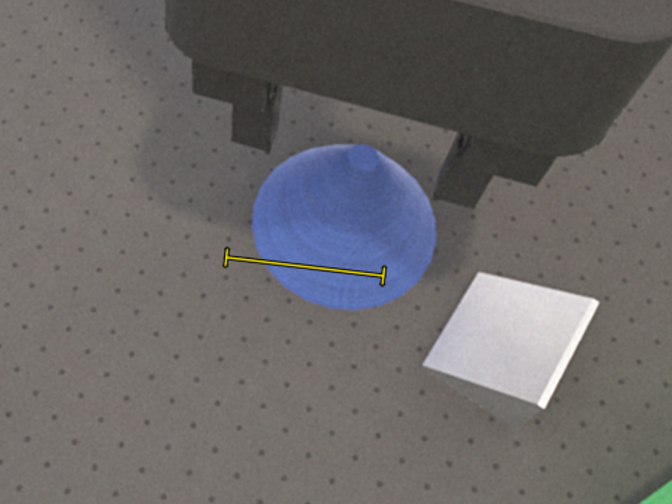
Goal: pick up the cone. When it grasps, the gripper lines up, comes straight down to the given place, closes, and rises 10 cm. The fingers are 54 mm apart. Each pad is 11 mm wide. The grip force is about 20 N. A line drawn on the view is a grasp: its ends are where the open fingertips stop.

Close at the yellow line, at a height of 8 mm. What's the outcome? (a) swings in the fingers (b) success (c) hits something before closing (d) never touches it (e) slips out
c
